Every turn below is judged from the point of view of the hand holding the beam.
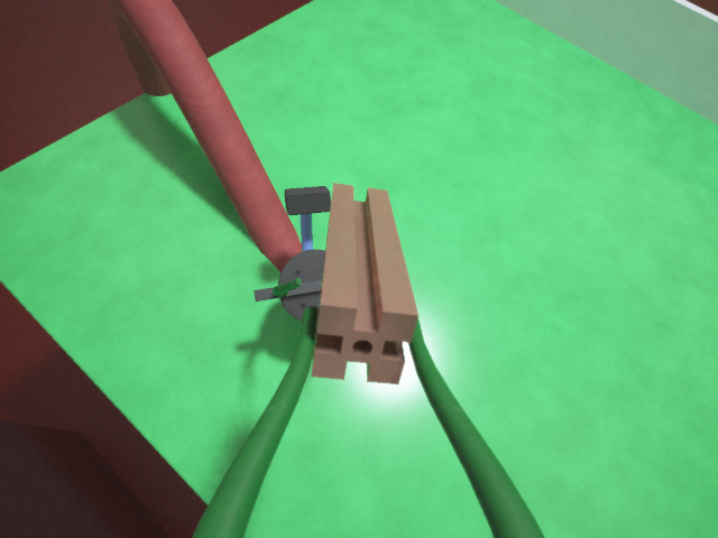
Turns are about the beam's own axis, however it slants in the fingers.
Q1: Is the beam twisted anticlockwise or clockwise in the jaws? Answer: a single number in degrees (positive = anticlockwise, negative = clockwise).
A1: -7

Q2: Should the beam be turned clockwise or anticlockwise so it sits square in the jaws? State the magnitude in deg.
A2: Anticlockwise, 7 degrees

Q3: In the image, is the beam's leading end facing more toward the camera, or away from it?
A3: Away
